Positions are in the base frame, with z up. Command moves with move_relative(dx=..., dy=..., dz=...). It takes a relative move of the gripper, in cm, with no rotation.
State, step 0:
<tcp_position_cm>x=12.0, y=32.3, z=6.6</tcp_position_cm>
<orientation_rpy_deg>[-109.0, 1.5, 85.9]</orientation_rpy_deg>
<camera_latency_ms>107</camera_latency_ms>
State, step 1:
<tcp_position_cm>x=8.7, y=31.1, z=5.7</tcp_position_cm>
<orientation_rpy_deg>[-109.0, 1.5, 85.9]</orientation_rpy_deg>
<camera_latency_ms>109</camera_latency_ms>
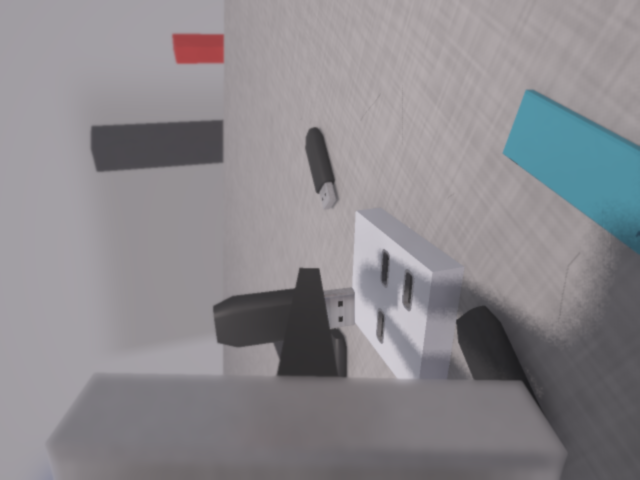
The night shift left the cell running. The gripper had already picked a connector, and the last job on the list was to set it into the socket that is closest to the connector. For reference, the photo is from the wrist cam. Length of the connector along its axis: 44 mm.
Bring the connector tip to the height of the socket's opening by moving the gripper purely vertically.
move_relative(dx=0.0, dy=0.0, dz=-2.2)
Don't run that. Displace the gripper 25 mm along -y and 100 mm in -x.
move_relative(dx=-10.0, dy=-2.5, dz=0.0)
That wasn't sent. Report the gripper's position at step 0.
x=12.0, y=32.3, z=6.6
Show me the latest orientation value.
[-109.0, 1.5, 85.9]
